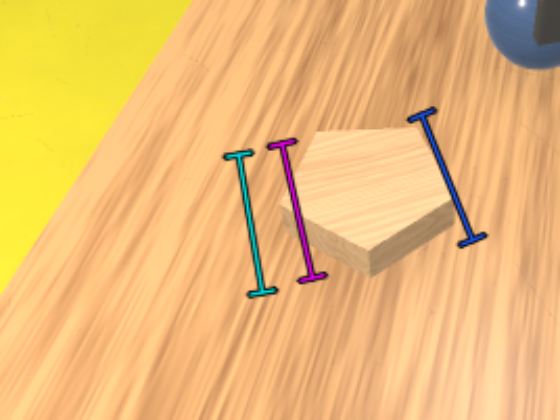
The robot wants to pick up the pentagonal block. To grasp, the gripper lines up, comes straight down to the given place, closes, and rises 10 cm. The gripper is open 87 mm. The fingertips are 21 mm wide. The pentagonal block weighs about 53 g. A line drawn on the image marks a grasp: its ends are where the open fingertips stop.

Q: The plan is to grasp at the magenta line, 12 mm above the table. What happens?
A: It slips out as the fingers close.
